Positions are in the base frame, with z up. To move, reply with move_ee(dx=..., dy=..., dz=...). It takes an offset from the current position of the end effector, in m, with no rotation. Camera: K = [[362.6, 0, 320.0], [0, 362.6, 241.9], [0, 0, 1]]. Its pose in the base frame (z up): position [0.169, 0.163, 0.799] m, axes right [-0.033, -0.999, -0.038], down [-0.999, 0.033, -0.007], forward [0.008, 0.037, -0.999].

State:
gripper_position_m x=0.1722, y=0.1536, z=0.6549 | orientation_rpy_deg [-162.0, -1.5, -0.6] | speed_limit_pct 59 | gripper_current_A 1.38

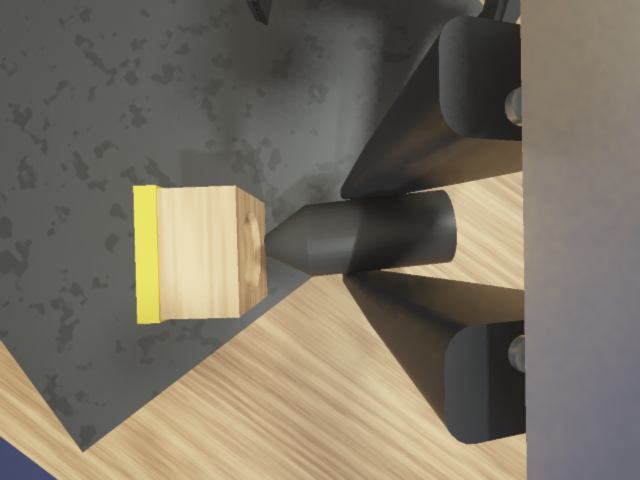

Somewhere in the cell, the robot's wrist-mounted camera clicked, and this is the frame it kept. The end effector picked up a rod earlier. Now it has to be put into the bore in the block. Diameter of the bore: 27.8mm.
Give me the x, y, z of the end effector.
x=0.1722, y=0.1536, z=0.6549
